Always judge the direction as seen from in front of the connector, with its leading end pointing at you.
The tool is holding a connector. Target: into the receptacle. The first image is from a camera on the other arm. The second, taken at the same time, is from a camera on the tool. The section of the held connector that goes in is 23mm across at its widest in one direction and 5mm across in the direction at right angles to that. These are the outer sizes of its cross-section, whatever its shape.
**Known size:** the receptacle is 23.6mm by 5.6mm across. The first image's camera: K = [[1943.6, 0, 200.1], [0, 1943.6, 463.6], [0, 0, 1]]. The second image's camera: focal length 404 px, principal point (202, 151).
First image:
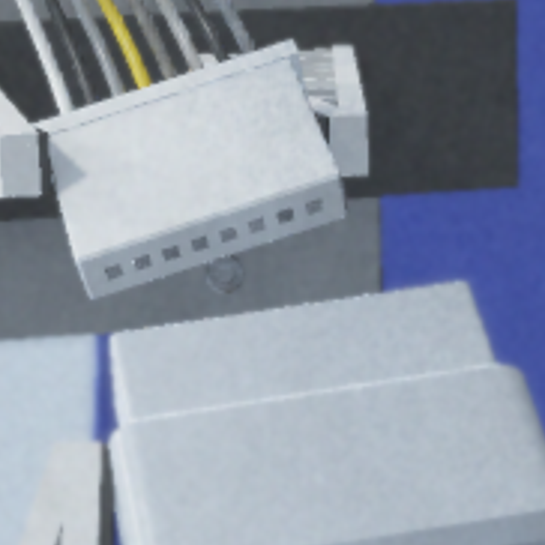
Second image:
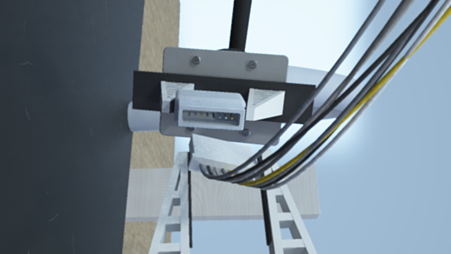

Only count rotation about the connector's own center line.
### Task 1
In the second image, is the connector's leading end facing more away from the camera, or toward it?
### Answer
Away

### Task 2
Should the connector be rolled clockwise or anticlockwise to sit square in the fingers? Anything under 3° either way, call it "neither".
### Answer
Clockwise
